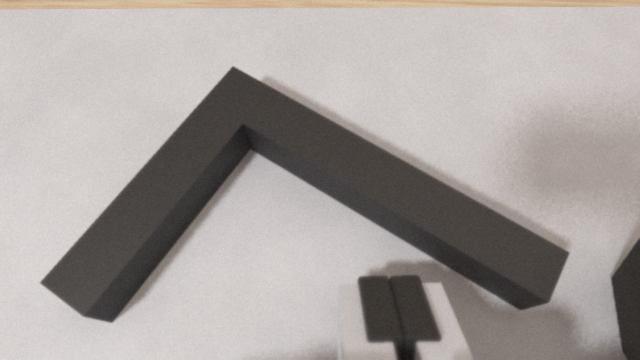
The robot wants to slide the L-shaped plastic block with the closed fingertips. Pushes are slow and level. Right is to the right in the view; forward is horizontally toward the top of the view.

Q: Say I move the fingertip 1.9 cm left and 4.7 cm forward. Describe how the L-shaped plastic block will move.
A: It slides, and turns counterclockwise by about 20° (seen from above).

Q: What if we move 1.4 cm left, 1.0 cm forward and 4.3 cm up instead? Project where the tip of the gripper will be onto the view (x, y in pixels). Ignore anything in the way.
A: (342, 222)

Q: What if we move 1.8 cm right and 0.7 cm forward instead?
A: (451, 282)

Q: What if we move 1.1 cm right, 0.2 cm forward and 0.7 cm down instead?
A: (421, 305)
